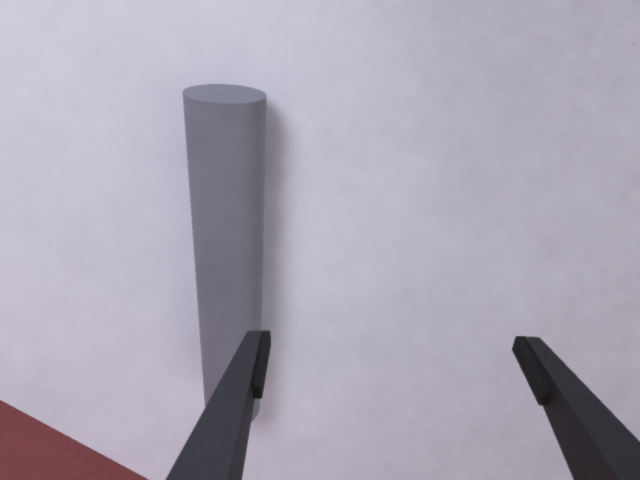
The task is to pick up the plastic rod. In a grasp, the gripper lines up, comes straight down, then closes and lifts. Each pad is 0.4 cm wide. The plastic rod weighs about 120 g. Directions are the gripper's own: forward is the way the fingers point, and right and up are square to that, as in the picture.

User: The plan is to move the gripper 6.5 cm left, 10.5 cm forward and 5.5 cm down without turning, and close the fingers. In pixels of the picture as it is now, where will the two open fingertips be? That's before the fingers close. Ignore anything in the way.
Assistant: [172, 272] and [285, 274]

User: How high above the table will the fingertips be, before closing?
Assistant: 0.3 cm

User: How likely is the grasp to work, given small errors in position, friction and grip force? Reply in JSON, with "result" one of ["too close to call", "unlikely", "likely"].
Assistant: {"result": "likely"}
